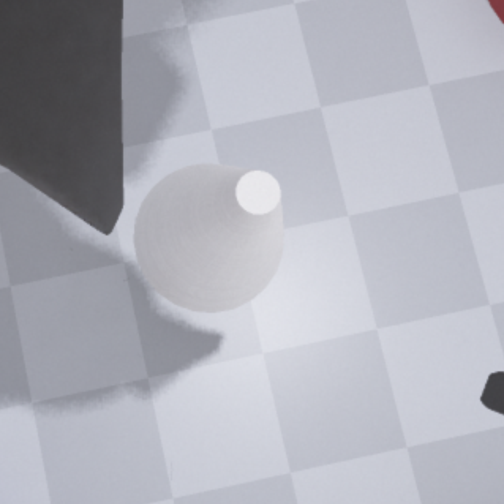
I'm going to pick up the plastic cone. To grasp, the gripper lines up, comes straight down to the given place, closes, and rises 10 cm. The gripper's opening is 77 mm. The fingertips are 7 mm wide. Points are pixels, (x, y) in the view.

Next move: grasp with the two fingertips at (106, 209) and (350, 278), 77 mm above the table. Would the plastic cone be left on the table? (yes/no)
yes
